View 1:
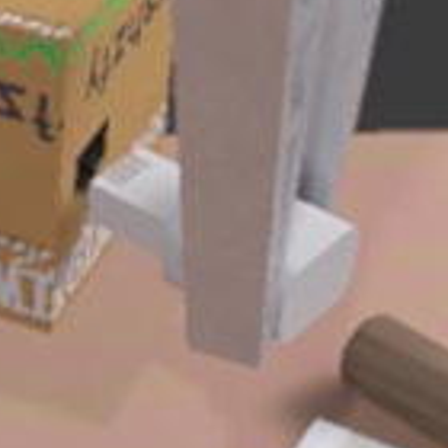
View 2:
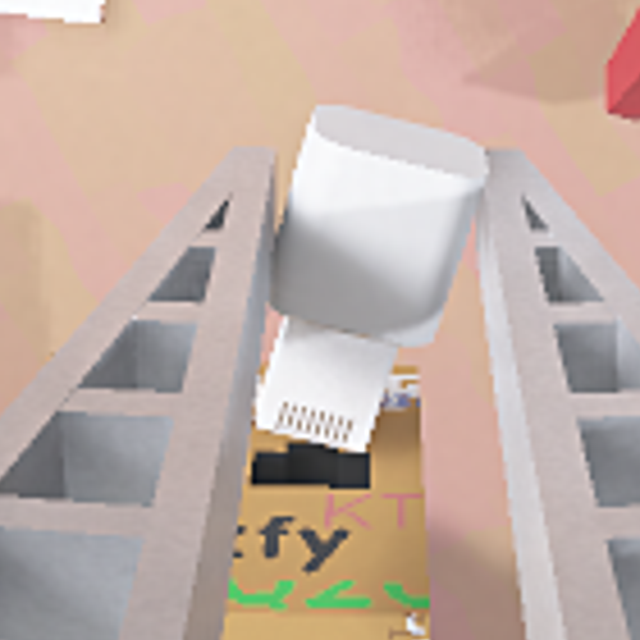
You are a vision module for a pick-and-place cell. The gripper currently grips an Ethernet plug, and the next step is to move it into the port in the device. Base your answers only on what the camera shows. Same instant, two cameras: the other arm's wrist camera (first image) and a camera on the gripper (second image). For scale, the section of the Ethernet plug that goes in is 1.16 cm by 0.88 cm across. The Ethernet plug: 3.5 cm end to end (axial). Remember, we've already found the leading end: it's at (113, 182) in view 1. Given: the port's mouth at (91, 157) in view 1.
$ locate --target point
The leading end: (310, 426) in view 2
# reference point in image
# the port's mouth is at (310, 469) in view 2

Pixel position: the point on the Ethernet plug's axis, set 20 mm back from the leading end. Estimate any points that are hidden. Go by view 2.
(360, 267)

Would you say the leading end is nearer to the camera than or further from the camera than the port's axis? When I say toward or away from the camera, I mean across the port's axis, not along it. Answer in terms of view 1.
Further

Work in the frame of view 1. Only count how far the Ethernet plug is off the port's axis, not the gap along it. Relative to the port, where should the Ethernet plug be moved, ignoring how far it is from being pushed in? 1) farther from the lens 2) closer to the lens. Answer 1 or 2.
2

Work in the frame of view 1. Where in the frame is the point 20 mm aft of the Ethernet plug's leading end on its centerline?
(228, 240)

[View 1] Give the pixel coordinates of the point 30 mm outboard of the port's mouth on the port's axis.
(293, 214)

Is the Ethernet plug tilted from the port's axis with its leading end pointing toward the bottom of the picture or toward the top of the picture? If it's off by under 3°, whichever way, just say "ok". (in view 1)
Up

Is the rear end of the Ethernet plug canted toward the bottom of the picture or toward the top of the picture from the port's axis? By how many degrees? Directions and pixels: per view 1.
9° down

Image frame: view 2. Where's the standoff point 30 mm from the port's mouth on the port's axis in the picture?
(307, 216)

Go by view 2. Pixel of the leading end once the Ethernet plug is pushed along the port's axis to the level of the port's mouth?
(310, 453)

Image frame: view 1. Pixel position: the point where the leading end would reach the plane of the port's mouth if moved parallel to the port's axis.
(90, 176)

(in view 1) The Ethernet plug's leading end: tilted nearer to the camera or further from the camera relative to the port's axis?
Further

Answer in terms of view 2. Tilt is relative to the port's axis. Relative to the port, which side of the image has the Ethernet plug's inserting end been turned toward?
Left
